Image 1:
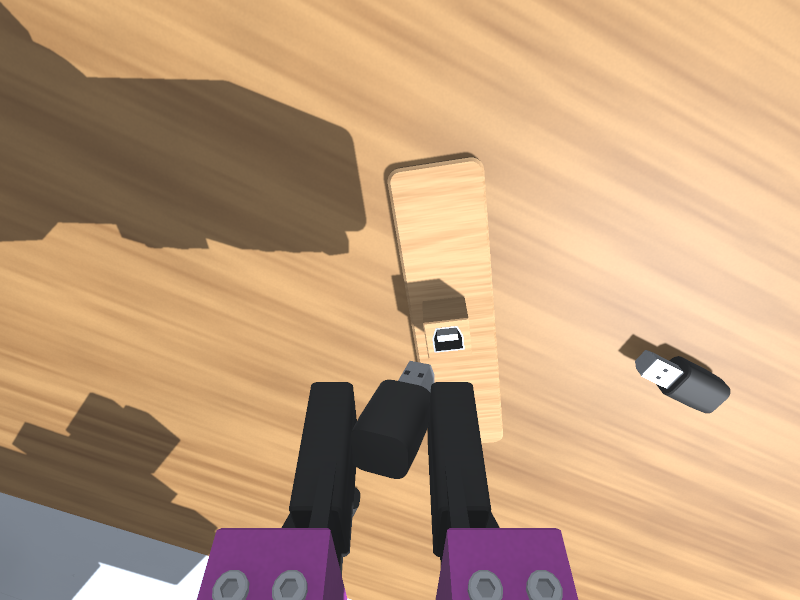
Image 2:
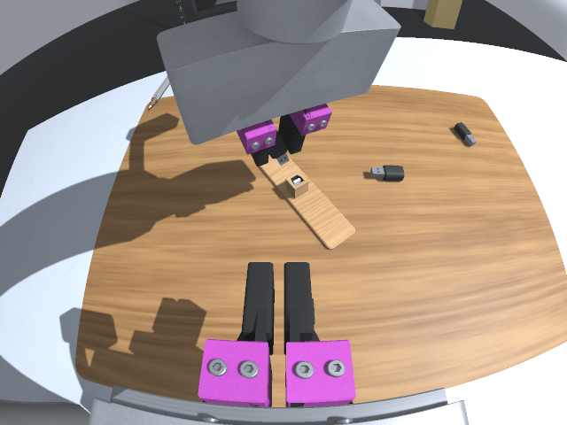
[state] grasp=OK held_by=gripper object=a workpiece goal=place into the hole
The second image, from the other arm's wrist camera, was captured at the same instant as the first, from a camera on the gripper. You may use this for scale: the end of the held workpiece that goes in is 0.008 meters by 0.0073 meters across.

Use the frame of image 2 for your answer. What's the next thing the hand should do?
Swing the workpiece's rear end 16 degrees to the right and 4 degrees further from the camera, pivoting on its leading end. Turn it 9 degrees anticlockwise, as seen from its rear end. Shift the workpiece 10.0 mm to the right and 0.7 mm nearer to the camera. Then slide it straight in.
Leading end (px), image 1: [419, 373]
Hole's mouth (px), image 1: [447, 339]
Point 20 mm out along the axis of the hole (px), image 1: [451, 378]
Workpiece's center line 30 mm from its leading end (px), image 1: [378, 453]
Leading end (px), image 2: [283, 160]
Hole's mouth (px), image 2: [296, 179]
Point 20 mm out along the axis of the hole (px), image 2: [296, 164]
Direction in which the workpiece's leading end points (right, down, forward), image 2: [0.32, 0.40, 0.86]
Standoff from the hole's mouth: 24.7 mm
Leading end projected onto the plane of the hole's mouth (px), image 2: [284, 179]
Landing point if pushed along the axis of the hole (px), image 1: [420, 325]
